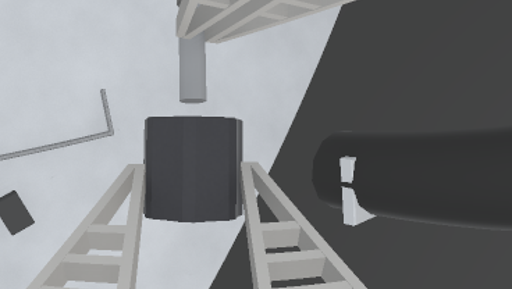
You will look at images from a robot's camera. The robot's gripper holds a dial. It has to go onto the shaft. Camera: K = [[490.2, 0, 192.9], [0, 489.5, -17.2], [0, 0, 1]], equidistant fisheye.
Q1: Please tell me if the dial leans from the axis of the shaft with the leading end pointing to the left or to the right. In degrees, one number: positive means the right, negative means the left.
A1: 1
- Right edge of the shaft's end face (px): [206, 100]
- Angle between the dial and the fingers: 52°

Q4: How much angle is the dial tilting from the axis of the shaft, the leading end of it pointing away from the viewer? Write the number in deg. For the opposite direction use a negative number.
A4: -6
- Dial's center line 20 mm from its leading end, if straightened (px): [194, 211]
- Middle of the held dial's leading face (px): [193, 119]
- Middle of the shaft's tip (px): [192, 101]
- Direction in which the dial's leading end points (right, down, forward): [0.01, -0.94, 0.33]
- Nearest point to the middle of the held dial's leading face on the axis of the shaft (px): [193, 124]
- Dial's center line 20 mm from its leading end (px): [192, 210]
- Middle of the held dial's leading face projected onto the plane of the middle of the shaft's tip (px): [192, 94]

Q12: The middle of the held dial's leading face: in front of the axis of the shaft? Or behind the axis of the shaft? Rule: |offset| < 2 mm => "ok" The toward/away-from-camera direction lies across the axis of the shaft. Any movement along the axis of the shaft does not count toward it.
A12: In front

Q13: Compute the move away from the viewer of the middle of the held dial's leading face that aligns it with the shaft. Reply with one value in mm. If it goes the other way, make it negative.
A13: 7.3
